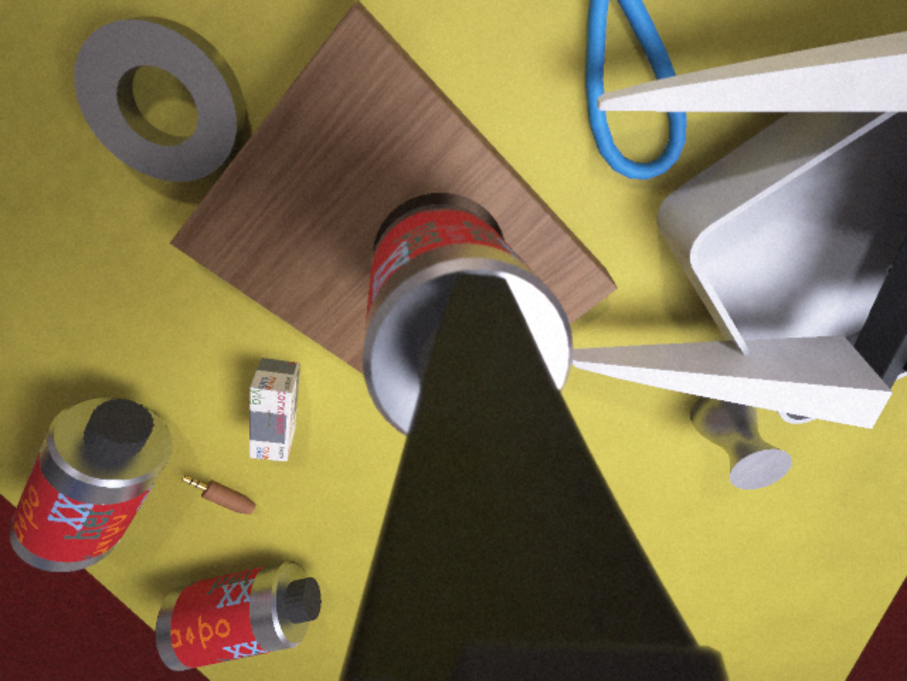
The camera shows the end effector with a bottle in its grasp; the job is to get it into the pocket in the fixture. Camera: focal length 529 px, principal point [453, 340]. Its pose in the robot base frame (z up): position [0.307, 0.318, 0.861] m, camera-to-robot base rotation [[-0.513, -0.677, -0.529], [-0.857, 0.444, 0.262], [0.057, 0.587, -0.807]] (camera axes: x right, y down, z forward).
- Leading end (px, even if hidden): [439, 272]
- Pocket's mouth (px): [439, 257]
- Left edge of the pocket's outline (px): [373, 261]
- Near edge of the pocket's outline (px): [435, 192]
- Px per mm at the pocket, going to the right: 2.6
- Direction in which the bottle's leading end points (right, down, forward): [-0.12, -0.39, 0.91]
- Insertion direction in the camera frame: [-0.06, -0.59, 0.81]
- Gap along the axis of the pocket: 12 mm
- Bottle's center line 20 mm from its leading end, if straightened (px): [441, 300]
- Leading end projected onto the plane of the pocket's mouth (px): [438, 256]
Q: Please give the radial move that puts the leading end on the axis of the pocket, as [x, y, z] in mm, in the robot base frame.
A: [-0.5, -0.6, 0.0]
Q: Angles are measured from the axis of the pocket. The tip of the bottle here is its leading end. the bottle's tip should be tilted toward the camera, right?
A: yes
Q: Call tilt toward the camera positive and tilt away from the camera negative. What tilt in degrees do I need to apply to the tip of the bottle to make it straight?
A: +13°
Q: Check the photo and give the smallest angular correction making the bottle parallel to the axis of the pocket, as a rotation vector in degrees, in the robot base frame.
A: [-10, -9, 0]
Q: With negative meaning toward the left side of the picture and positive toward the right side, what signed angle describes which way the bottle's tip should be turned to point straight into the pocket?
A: +4°
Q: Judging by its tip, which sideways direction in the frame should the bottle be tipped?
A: Right
